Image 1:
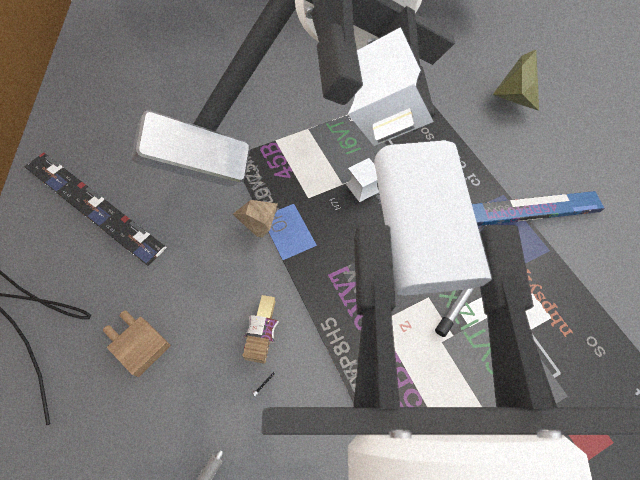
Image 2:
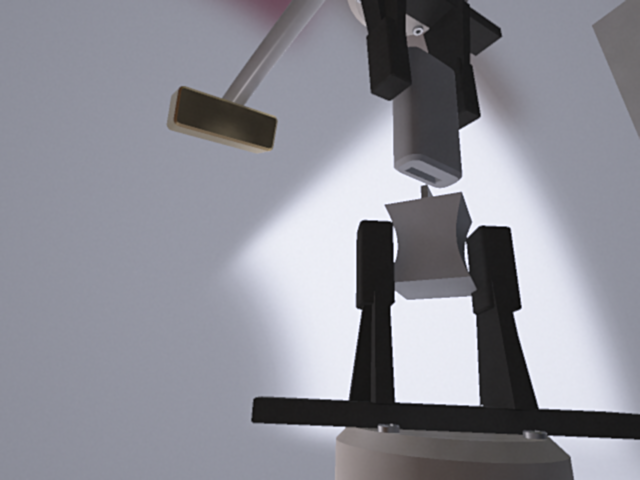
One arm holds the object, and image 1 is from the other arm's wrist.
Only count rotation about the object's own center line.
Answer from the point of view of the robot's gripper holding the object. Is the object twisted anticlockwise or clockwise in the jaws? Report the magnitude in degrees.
Anticlockwise, 27.8 deg
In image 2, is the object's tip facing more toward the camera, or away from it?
Away
